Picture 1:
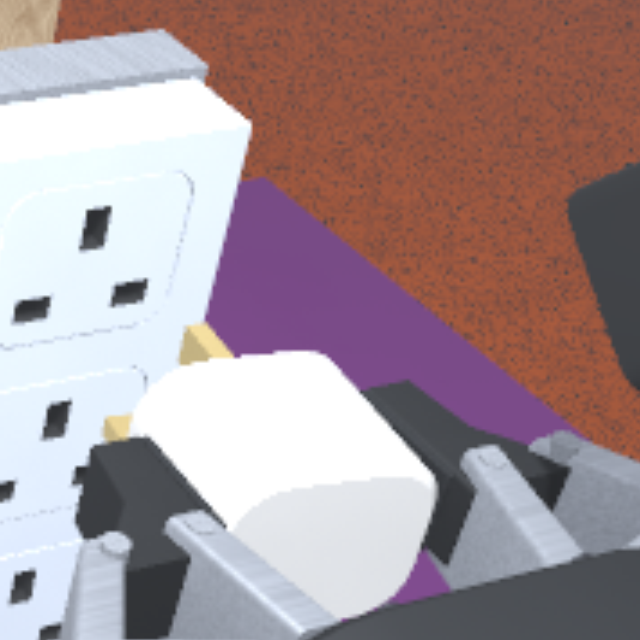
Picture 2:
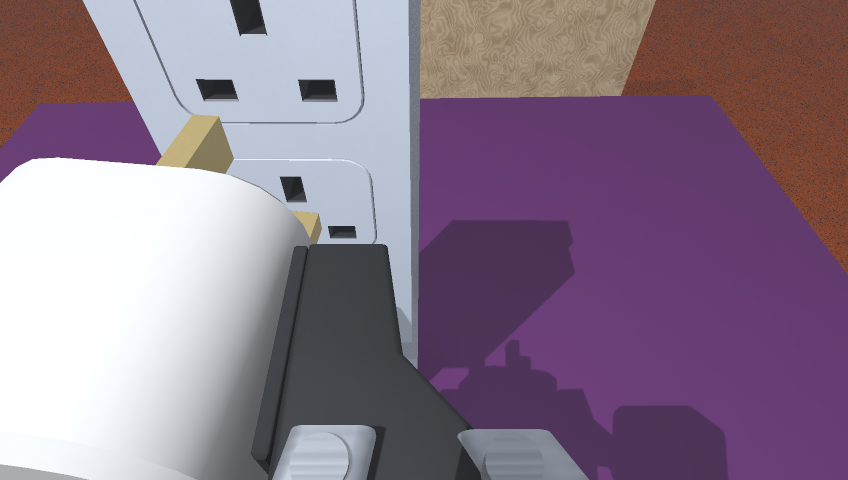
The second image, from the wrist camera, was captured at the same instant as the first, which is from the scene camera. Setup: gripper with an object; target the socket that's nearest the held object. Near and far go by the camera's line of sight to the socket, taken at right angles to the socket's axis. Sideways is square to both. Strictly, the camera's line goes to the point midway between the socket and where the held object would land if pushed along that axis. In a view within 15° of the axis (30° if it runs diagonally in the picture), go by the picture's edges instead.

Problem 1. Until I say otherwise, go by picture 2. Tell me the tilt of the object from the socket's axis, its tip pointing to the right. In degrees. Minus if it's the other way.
+6
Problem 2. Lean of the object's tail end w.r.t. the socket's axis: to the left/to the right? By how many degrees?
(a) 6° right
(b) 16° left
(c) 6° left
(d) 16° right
c
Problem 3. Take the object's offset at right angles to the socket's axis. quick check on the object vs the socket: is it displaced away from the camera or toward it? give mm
away from the camera, 2.9 mm
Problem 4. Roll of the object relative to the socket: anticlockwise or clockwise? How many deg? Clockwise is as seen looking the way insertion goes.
0°
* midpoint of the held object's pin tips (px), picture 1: [182, 374]
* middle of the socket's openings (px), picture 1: [89, 261]
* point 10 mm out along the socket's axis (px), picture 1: [115, 289]
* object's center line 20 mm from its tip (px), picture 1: [234, 442]
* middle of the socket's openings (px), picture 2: [257, 49]
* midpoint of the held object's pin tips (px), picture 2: [229, 172]
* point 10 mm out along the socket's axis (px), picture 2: [245, 76]
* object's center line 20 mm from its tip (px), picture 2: [175, 267]
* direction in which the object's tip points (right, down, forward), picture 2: [0.12, -0.74, 0.66]
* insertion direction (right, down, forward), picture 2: [0.01, -0.75, 0.66]
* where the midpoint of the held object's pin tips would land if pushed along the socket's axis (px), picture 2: [269, 69]
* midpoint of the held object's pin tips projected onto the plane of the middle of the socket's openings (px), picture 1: [92, 278]
